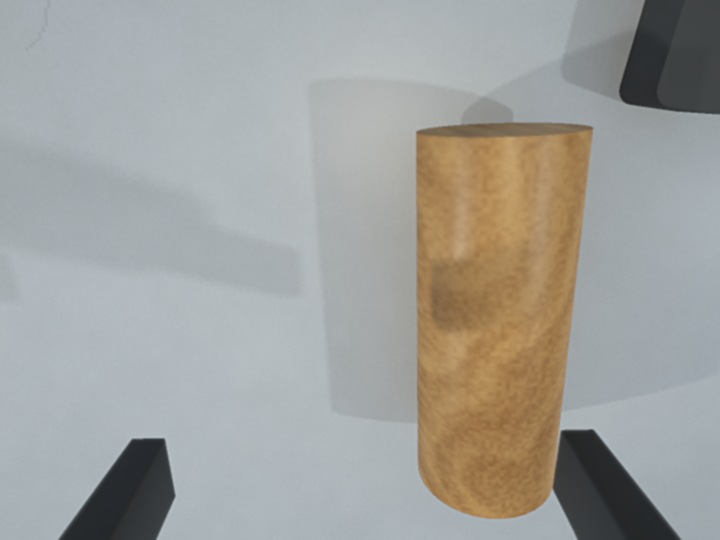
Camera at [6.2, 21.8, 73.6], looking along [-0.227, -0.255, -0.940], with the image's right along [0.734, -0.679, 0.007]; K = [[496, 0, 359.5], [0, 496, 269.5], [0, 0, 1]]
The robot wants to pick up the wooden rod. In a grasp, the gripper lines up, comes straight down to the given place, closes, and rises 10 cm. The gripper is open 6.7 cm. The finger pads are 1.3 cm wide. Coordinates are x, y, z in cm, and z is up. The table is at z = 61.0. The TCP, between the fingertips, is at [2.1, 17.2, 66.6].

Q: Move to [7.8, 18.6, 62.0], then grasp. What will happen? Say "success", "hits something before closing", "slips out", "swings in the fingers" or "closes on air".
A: success

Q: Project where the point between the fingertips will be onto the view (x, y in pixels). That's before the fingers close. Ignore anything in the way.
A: [501, 146]

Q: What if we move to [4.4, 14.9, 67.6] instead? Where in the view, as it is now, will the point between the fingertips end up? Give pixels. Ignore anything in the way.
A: [571, 516]

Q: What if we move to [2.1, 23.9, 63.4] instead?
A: [135, 153]

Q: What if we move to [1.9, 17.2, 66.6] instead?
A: [353, 471]
